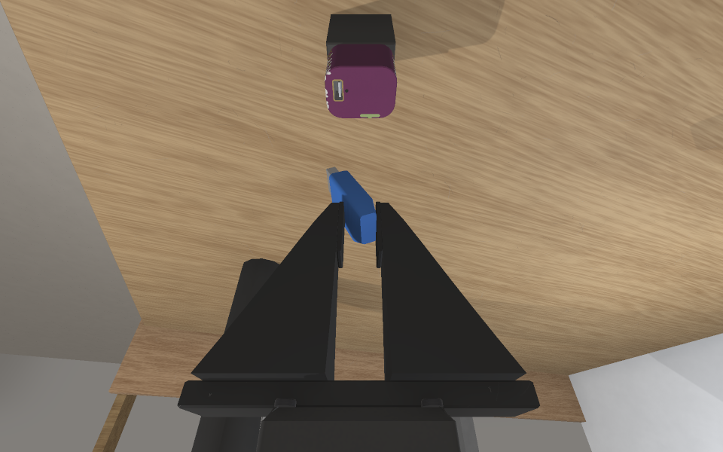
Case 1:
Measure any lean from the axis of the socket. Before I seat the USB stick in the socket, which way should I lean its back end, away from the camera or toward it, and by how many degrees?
Away from the camera, by 19.6 degrees.

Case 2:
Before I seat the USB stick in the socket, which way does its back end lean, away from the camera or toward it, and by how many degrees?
Toward the camera, by 19.6 degrees.

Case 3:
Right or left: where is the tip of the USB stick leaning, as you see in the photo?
left

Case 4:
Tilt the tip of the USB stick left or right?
Right
